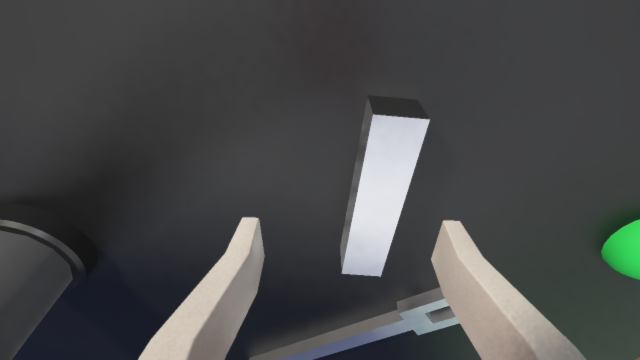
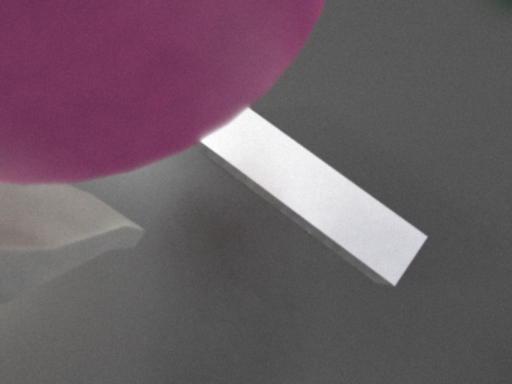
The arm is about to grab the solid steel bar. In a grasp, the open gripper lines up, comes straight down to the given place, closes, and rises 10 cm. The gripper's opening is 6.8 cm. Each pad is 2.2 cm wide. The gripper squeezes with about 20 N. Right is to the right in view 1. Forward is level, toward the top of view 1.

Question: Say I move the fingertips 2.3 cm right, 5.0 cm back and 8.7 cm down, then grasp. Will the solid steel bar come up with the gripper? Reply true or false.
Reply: true
